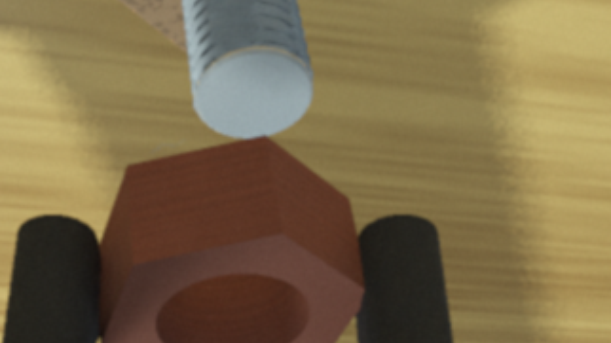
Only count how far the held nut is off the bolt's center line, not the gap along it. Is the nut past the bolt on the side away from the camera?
No

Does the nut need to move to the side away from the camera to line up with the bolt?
Yes

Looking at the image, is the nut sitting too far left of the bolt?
Yes

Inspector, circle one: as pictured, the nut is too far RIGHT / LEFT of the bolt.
Left

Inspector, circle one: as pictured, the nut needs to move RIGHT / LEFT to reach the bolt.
Right
